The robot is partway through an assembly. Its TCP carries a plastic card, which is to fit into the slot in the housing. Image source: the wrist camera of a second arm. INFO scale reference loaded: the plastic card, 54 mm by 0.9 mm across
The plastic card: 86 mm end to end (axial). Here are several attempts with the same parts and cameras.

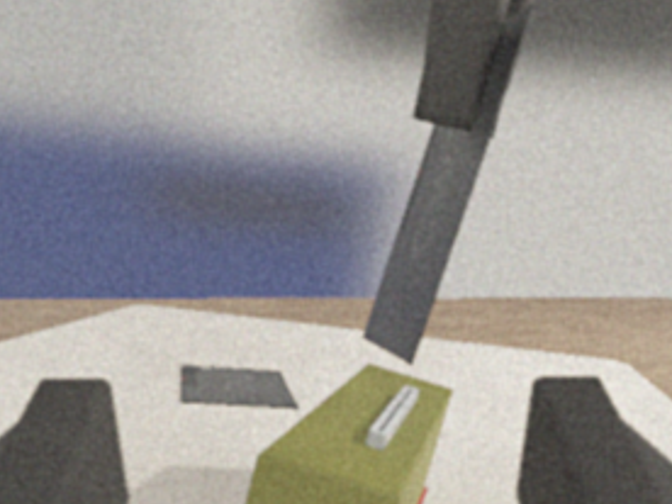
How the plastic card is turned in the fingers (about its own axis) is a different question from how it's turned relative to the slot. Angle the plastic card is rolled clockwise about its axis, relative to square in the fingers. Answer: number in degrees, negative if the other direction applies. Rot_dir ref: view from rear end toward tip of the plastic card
-25
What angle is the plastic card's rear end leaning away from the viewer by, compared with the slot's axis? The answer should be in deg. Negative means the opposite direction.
8
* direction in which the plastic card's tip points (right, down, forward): [-0.32, 0.94, 0.10]

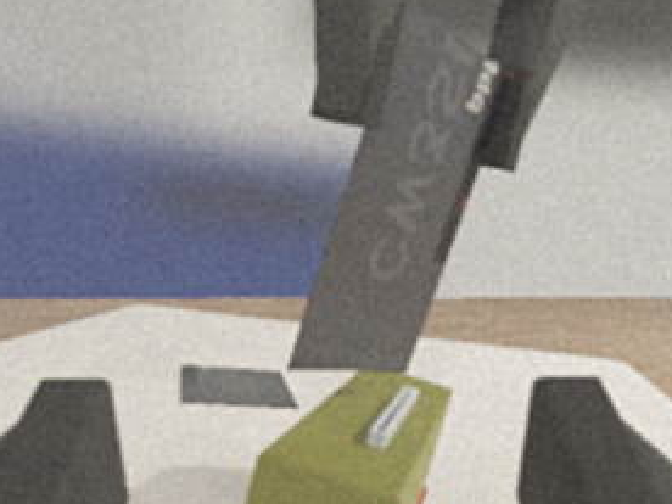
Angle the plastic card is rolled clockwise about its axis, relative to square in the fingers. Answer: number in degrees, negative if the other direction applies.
-3
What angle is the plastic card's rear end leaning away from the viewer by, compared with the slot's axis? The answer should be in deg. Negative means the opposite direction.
0
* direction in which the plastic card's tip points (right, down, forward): [-0.32, 0.92, 0.24]

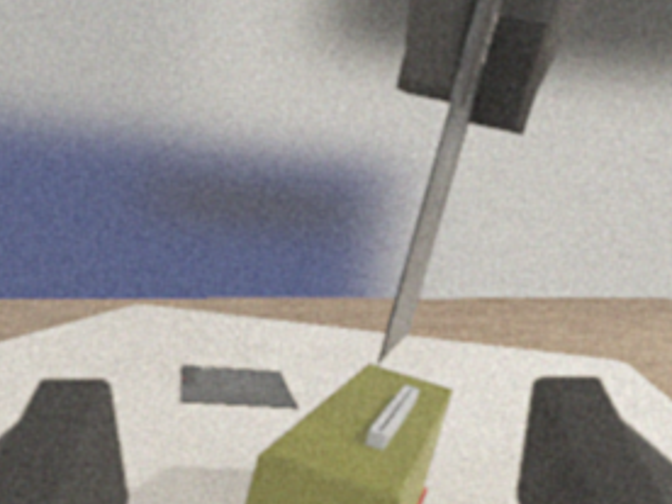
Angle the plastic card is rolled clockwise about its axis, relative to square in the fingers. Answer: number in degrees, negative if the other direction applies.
-23
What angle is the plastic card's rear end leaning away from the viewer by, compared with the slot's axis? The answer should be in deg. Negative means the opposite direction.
0
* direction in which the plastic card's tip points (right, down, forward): [-0.26, 0.94, 0.23]

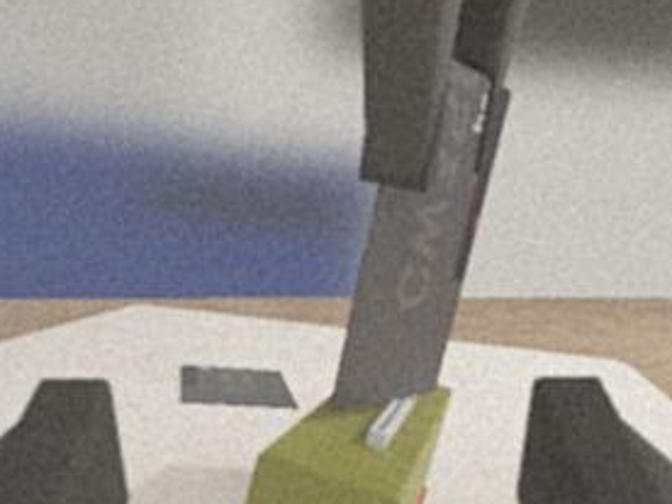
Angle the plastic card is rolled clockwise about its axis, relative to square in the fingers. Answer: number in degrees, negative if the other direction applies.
13
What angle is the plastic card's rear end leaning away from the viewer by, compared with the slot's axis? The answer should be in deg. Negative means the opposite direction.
0
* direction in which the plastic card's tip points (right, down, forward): [-0.22, 0.95, 0.23]

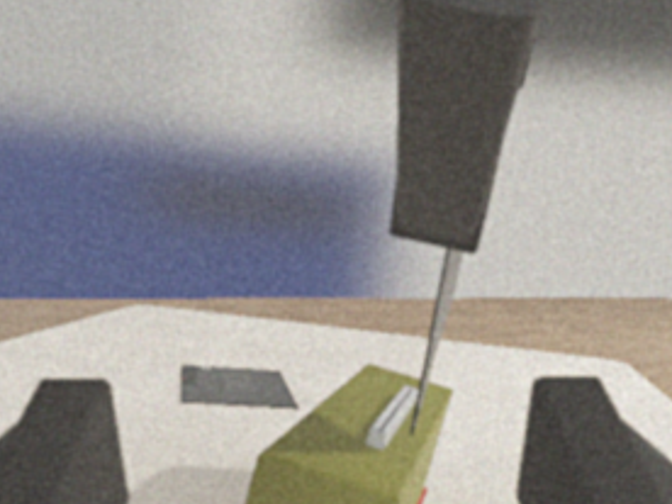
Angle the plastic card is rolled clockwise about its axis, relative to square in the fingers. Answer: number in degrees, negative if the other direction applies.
0
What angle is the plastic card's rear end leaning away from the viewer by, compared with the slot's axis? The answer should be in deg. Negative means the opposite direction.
-35
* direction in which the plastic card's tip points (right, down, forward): [-0.07, 0.67, 0.74]

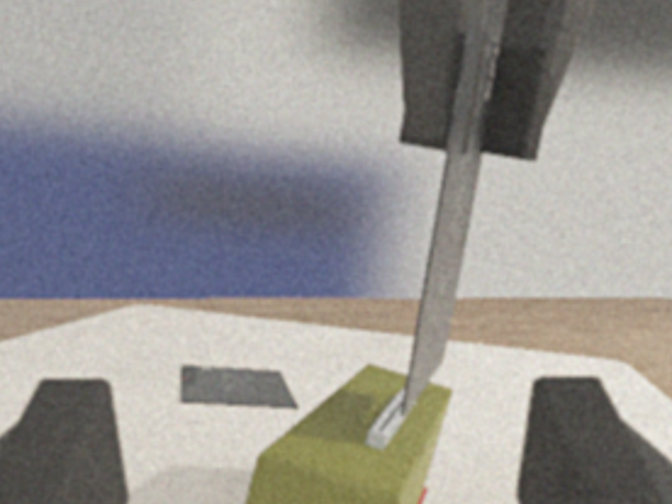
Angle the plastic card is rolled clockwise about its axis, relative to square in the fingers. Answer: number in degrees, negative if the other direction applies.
-27
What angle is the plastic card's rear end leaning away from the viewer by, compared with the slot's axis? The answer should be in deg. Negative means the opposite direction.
-5
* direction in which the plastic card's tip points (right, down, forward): [-0.15, 0.94, 0.31]

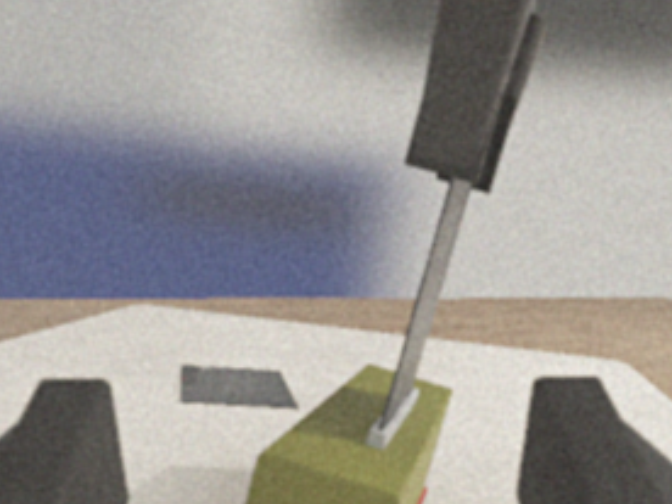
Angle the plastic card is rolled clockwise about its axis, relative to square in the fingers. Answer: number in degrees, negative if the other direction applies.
0
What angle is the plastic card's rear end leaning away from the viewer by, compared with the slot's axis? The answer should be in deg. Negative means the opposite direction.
0
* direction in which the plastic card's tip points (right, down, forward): [-0.26, 0.94, 0.23]
